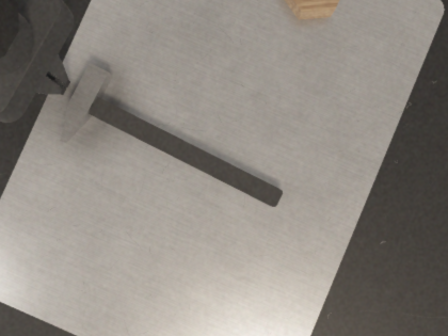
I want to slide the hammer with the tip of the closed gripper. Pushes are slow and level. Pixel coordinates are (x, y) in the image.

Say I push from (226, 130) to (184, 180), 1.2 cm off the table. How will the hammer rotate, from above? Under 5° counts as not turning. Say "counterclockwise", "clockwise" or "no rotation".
clockwise
